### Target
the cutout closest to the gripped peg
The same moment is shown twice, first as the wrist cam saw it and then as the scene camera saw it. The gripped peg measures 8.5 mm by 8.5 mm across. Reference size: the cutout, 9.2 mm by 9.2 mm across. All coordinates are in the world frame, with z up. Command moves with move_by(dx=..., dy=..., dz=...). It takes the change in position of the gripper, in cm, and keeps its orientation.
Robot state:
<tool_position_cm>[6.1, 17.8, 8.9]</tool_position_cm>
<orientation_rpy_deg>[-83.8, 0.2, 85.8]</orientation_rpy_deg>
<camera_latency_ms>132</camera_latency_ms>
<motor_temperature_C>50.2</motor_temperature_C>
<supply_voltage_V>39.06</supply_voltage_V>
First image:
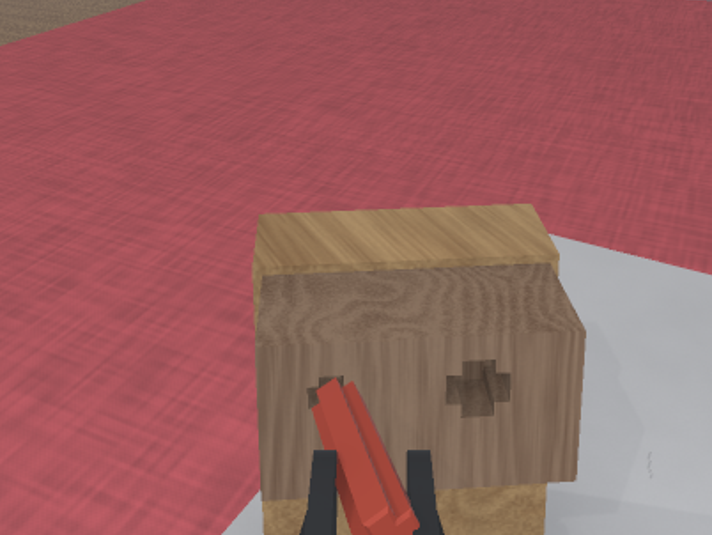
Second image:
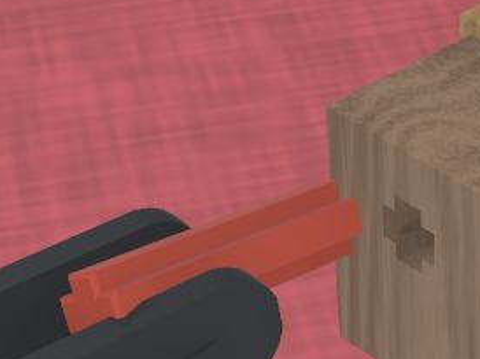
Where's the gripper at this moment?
[6.1, 17.8, 8.9]

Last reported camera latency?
132 ms
